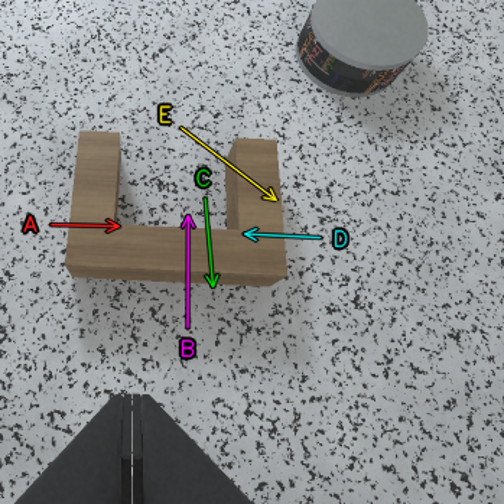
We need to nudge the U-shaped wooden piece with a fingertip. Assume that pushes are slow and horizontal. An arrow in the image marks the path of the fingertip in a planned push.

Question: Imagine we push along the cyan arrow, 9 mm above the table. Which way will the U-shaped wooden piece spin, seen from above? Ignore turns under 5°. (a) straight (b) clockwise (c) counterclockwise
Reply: a
